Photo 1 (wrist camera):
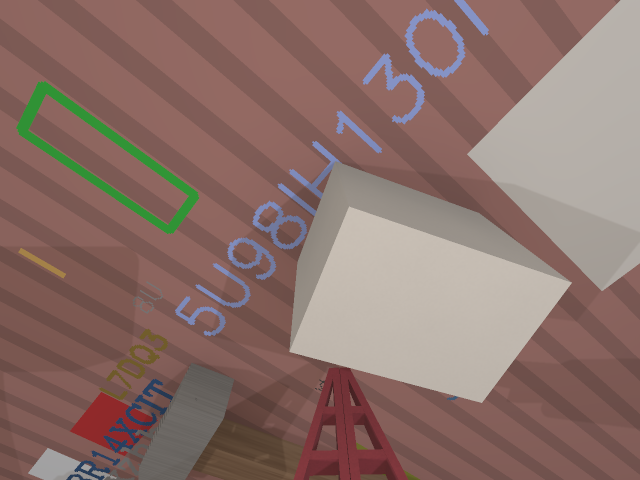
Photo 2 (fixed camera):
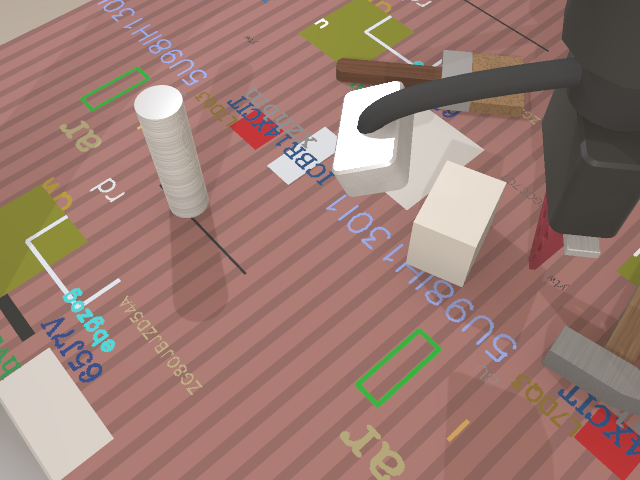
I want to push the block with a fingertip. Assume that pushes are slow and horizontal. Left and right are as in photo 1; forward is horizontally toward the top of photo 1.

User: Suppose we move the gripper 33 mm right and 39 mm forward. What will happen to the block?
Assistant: It slides, and turns counterclockwise by about 25° (seen from above).
